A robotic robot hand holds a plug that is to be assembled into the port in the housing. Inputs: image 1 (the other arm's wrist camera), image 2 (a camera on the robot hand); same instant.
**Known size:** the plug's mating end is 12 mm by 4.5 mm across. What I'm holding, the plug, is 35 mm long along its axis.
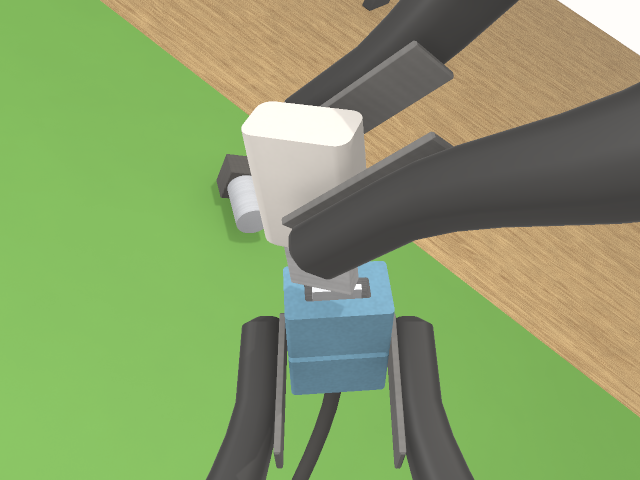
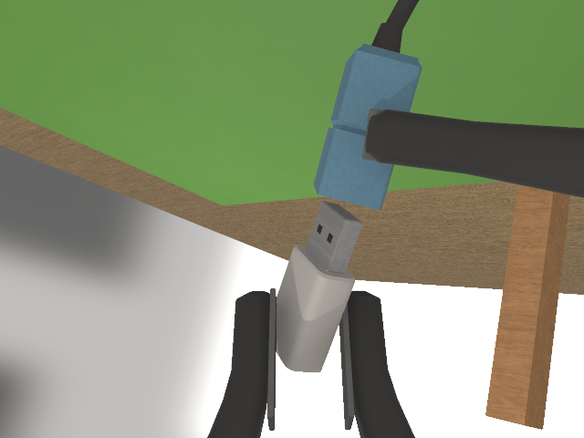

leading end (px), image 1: (324, 280)
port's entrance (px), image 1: (337, 289)
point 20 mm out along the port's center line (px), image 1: (338, 215)
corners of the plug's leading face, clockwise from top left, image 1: (299, 266), (359, 278), (351, 296), (290, 283)
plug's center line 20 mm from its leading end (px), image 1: (312, 199)
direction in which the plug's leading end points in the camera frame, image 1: [0.10, 0.72, 0.69]
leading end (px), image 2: (342, 211)
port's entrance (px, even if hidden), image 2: (344, 196)
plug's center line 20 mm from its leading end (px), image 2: (312, 293)
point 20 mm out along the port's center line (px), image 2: (320, 285)
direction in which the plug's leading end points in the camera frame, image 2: [0.31, -0.92, -0.24]
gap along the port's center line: 4 mm
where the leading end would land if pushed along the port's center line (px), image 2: (346, 195)
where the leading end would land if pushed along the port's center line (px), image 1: (324, 292)
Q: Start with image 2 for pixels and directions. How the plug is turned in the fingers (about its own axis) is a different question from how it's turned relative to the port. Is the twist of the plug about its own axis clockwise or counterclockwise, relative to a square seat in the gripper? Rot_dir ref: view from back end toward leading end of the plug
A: clockwise
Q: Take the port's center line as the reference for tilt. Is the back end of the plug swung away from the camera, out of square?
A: Yes
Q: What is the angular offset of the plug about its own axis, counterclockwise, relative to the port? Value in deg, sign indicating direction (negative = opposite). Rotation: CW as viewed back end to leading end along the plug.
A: -24
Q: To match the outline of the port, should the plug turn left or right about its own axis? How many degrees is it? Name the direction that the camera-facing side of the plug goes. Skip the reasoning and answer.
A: left, 24°
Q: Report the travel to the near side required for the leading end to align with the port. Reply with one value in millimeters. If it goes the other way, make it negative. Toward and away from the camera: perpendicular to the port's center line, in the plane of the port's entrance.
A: +2
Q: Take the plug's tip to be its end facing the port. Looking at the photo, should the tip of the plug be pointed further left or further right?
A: It should be pointed further left.
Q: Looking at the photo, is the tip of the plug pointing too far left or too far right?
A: It's pointing too far right.
